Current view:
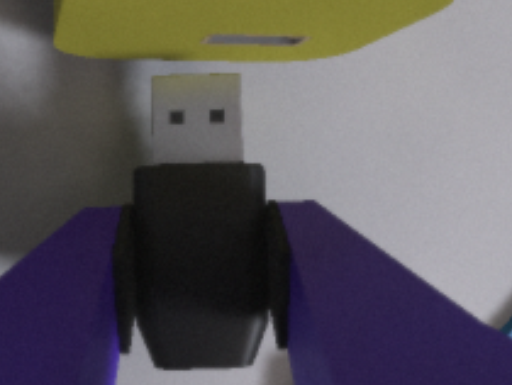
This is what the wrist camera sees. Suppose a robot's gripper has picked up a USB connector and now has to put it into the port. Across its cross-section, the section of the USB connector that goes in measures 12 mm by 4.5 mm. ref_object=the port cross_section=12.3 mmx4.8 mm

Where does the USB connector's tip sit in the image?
[195, 76]

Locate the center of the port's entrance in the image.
[255, 40]

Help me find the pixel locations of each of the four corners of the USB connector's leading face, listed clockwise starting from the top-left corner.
[150, 75], [241, 72], [239, 78], [152, 80]

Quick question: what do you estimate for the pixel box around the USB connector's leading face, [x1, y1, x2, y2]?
[150, 72, 241, 80]

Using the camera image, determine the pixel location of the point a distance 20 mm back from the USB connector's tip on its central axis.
[200, 225]

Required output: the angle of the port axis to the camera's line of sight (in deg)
78.1

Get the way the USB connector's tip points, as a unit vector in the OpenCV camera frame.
[-0.03, -0.98, 0.22]

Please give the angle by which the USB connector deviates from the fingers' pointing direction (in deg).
66.6

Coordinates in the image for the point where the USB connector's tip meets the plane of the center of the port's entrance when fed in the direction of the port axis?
[195, 49]

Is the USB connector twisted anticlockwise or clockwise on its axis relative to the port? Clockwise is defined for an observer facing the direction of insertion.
anticlockwise

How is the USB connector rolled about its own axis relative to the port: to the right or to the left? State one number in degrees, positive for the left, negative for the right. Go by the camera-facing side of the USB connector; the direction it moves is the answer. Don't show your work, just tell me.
13.8

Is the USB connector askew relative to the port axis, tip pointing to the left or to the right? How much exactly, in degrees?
0.3 degrees left

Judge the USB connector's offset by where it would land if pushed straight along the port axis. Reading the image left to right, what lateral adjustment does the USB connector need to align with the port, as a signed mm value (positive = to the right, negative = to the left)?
+8.1 mm

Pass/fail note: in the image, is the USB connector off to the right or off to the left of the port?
Off to the left

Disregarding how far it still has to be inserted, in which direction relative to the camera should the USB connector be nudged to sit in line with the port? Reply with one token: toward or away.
toward

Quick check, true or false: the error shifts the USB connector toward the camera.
False

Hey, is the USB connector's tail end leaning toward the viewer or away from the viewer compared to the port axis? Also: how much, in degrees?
0.6 degrees toward

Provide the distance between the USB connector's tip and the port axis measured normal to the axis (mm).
9.6
